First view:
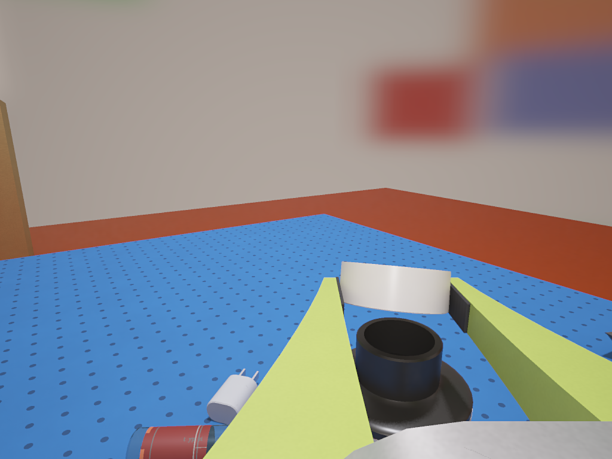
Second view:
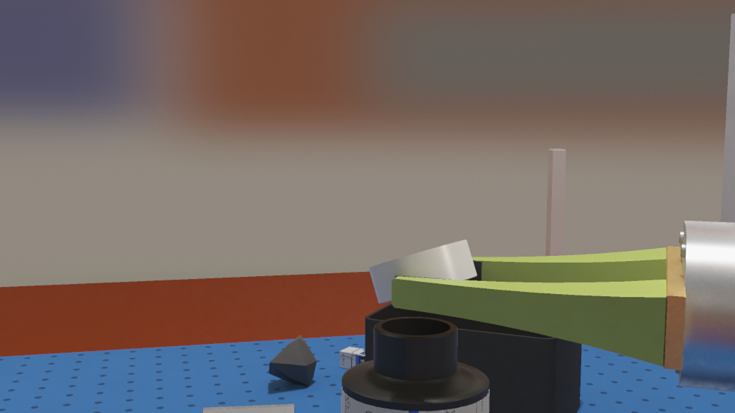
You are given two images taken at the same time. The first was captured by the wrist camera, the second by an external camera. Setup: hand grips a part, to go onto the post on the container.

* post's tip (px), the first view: (398, 336)
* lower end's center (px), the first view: (391, 305)
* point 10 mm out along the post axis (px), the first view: (400, 314)
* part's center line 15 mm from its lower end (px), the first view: (394, 267)
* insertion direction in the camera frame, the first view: [0.00, 0.97, 0.25]
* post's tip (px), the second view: (415, 326)
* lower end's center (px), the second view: (427, 289)
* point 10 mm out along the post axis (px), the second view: (416, 303)
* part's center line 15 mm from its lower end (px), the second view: (417, 254)
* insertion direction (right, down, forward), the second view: [-0.01, 0.99, 0.11]
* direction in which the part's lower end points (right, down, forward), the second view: [0.27, 0.96, -0.09]
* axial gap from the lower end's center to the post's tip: 17.3 mm
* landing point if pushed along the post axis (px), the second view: (427, 330)
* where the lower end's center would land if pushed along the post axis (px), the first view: (389, 344)

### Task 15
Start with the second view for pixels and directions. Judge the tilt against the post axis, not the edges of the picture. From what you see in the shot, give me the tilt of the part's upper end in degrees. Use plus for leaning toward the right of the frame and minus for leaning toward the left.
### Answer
-17.0°

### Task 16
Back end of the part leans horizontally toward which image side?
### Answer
Left

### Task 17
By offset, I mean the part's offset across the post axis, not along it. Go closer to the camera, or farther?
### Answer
Farther.

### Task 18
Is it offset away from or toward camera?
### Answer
Toward

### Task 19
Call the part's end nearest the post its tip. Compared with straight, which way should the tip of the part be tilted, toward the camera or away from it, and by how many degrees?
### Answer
Away from the camera, 10.6°

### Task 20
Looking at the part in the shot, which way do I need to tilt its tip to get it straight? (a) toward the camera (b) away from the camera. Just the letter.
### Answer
b
